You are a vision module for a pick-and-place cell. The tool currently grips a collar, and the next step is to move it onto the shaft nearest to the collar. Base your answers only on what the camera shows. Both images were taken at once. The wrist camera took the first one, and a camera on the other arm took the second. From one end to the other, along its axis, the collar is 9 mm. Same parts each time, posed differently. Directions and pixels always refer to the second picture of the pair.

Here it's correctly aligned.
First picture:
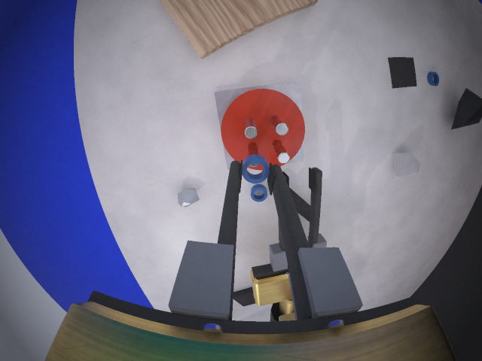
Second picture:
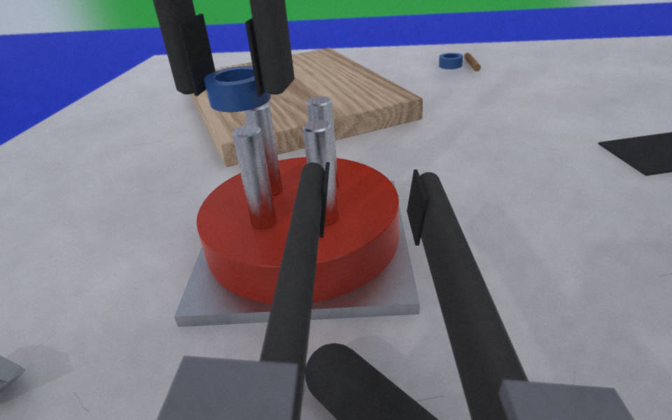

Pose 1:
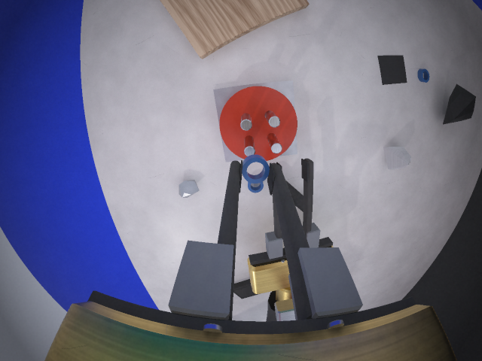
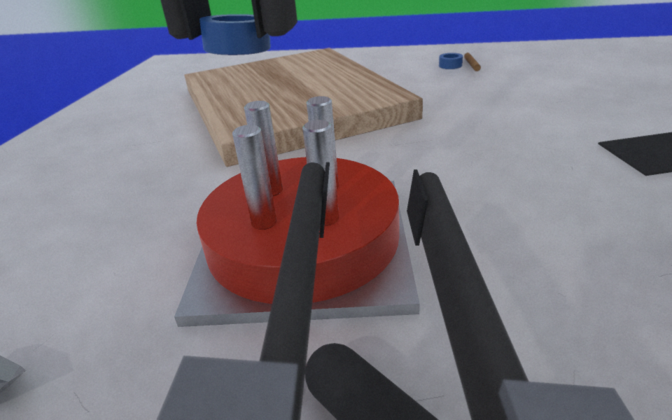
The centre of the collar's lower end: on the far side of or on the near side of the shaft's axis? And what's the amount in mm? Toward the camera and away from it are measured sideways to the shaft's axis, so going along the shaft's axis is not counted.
near side, 4.0 mm

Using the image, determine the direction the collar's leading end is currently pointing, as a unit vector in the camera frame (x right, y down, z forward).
[-0.01, 0.87, 0.49]

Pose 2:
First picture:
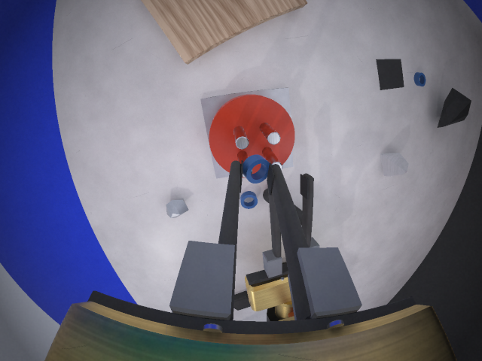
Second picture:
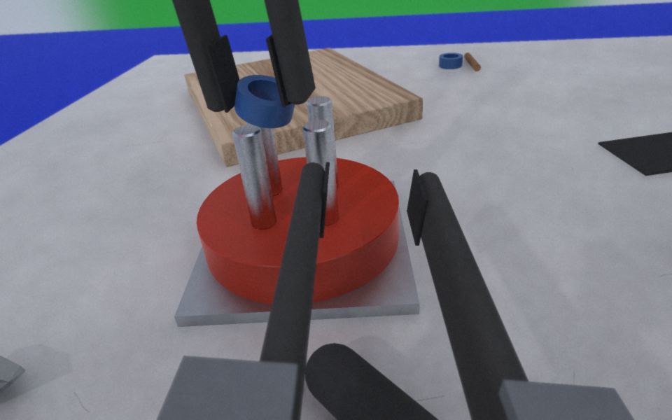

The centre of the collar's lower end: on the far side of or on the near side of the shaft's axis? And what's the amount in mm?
far side, 4.8 mm

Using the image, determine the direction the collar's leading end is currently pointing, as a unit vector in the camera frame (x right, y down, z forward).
[-0.25, 0.72, 0.65]

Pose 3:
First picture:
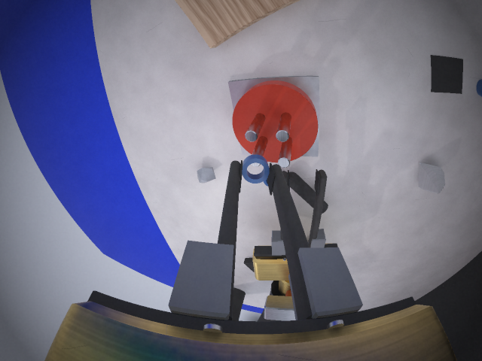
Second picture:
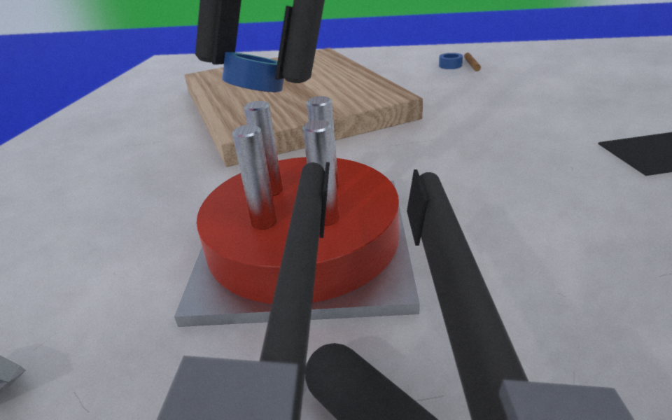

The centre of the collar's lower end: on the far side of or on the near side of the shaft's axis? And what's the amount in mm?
far side, 4.9 mm

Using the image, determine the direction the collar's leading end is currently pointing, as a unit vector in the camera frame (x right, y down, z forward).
[-0.20, 0.91, 0.36]

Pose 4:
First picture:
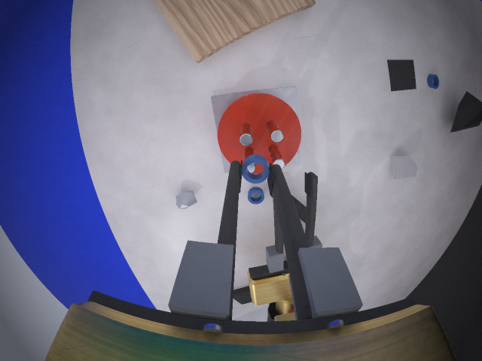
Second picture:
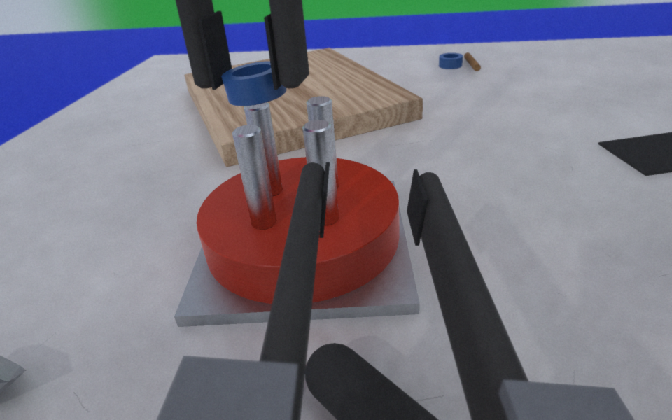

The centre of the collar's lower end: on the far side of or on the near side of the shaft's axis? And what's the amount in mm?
far side, 4.4 mm

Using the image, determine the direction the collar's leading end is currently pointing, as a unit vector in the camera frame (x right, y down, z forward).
[0.15, 0.84, 0.52]
